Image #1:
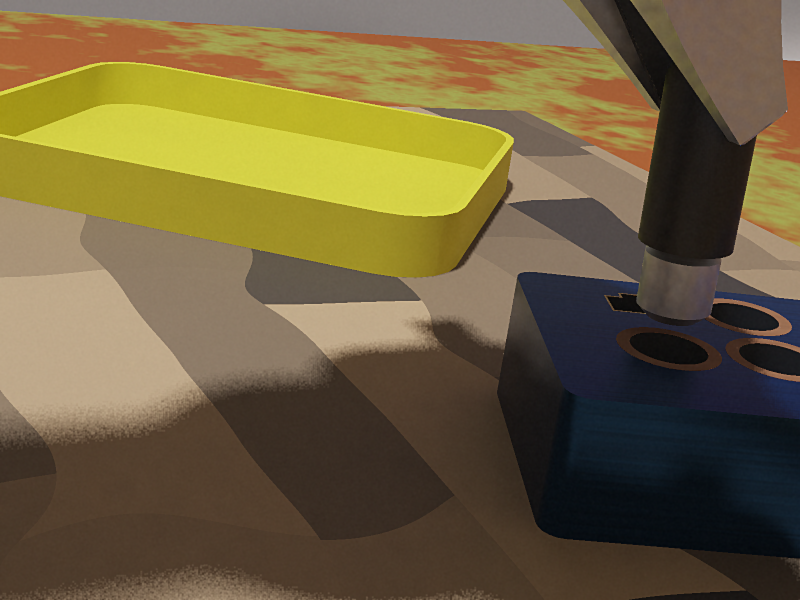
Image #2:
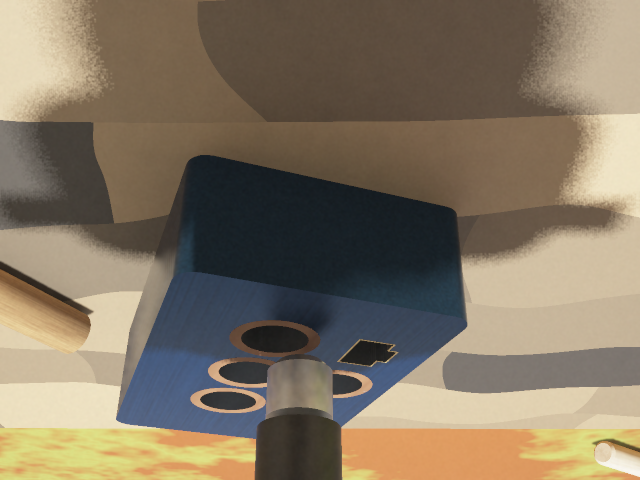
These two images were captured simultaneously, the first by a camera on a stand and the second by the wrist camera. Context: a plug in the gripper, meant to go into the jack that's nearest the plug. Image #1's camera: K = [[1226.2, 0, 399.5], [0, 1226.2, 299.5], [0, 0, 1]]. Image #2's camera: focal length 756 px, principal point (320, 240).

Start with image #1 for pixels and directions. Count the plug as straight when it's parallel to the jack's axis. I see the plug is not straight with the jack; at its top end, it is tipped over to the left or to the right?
It is tipped to the left.
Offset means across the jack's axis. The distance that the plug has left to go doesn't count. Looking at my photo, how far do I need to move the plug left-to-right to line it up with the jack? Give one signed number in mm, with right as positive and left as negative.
+0.8 mm
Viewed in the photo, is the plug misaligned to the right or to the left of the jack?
Left
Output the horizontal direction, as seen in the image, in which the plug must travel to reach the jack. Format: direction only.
right
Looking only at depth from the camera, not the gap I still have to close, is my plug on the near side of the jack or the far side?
It's on the far side.
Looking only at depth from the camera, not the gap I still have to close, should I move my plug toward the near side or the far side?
Toward the near side.
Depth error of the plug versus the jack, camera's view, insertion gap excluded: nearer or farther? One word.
farther
